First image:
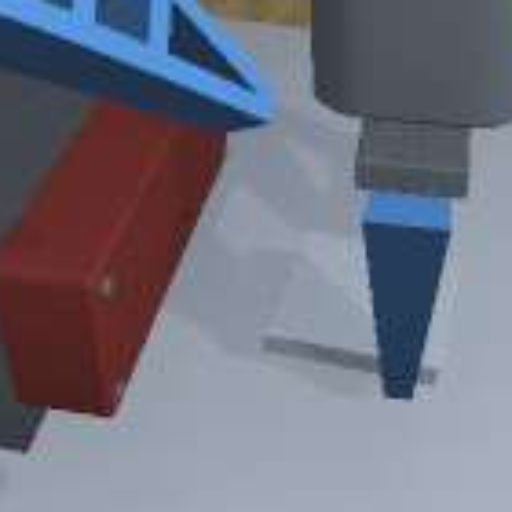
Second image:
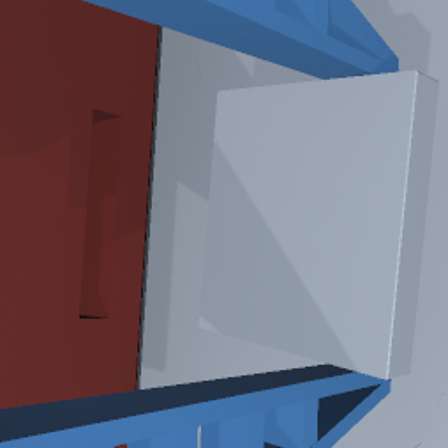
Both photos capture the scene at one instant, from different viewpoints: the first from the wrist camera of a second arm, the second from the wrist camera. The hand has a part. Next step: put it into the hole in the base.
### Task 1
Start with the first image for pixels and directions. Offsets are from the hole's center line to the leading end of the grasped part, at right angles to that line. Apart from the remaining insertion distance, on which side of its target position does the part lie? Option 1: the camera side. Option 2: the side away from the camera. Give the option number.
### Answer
2
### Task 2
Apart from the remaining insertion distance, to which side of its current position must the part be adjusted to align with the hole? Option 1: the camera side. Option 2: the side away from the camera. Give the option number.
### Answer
1
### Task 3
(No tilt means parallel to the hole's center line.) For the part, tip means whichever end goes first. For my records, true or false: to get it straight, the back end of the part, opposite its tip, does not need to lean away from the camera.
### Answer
False
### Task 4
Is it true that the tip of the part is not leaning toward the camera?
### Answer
Yes
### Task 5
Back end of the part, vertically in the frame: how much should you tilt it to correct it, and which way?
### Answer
3°, up
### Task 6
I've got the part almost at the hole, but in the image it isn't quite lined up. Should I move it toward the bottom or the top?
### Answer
top
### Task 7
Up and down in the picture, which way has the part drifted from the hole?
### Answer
Down
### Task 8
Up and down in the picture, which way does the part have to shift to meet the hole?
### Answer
Up
